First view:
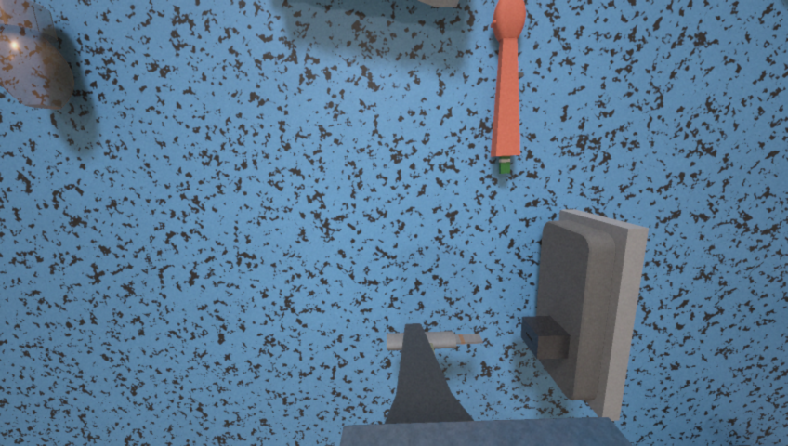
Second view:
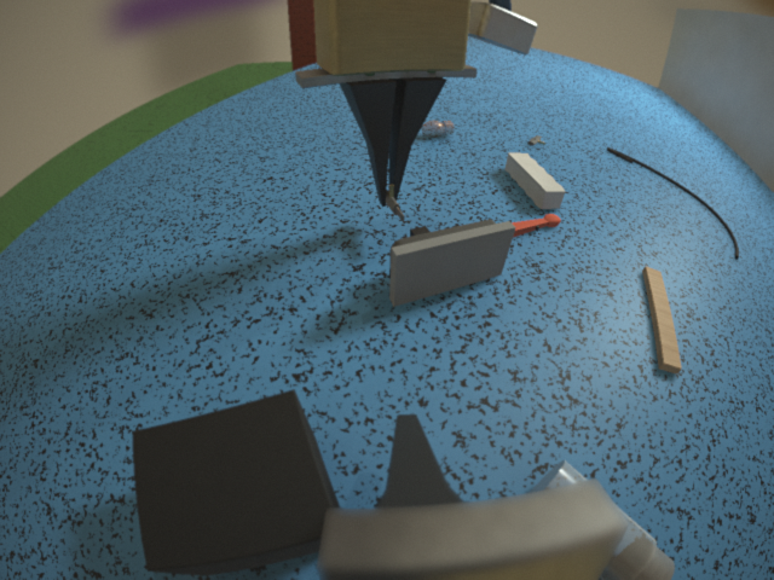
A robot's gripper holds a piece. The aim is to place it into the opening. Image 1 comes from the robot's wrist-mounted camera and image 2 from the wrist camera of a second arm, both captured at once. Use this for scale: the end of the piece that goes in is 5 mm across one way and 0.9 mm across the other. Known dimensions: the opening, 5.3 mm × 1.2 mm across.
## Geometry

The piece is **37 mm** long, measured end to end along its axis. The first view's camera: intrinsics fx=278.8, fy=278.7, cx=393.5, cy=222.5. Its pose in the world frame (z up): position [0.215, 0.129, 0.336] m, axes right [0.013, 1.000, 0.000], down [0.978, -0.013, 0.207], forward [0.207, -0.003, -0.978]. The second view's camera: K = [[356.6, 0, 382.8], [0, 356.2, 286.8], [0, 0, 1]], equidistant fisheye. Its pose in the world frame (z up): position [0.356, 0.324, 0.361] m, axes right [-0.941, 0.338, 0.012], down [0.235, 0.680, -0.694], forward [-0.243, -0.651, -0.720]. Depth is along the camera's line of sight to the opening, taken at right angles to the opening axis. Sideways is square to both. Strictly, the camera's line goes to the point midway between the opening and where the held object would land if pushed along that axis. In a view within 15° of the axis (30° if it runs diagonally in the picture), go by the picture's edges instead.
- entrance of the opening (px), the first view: (529, 336)
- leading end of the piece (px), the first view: (481, 338)
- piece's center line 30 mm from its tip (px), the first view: (405, 341)
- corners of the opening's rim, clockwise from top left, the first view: (526, 331), (532, 339), (532, 342), (525, 334)
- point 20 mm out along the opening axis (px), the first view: (478, 338)
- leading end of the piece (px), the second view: (403, 219)
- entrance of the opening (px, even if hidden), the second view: (417, 237)
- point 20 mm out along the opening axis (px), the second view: (403, 218)
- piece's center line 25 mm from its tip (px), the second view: (388, 198)
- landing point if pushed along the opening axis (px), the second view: (417, 237)
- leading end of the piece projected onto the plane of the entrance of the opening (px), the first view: (529, 336)
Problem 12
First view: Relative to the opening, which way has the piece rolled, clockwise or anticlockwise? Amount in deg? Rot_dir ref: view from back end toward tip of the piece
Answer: Can't tell exactly from this view: probably between 14° clockwise and 20° anticlockwise. A closer look or another angle would help.
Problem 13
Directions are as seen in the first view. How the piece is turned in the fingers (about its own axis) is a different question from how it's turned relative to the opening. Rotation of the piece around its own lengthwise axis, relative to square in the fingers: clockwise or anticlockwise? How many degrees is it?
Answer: Can't tell exactly from this view: probably between 11° clockwise and 23° anticlockwise. I'd look again from closer, or from another side.
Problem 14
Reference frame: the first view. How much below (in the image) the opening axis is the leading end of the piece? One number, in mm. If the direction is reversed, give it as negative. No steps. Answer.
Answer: 0
